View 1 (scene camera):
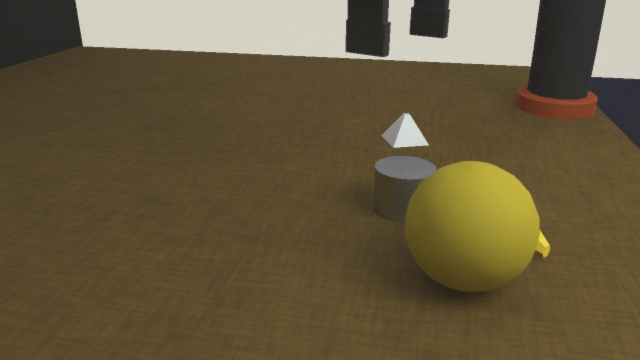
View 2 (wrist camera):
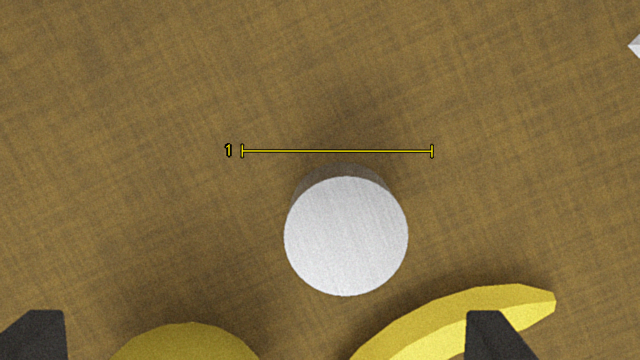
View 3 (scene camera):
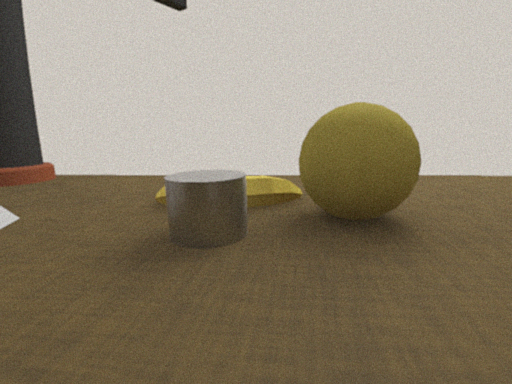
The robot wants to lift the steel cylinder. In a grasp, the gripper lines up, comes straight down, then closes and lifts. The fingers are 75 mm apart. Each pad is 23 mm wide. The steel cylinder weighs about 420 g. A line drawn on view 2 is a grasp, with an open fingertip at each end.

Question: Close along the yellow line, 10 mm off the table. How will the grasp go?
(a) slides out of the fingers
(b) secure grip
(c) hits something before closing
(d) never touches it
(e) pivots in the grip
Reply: a

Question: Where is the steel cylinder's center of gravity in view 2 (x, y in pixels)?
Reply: (343, 224)
